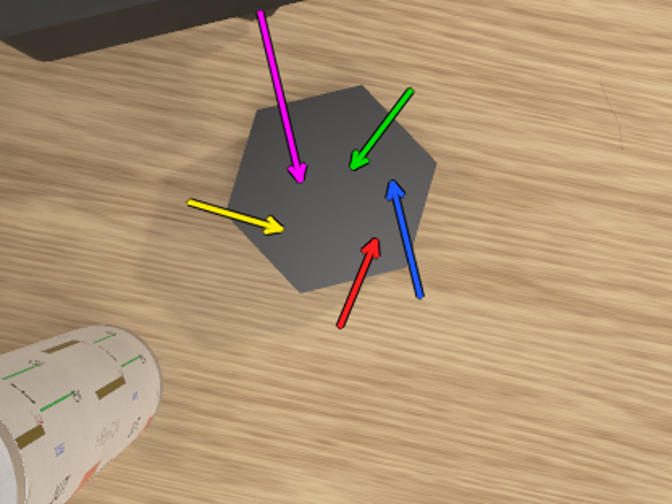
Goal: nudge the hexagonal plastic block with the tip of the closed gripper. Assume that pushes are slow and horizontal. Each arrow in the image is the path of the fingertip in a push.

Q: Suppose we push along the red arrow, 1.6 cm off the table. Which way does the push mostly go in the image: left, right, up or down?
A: up

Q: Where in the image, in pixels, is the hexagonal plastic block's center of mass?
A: (333, 191)

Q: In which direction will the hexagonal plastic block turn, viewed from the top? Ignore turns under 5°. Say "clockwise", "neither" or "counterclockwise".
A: counterclockwise
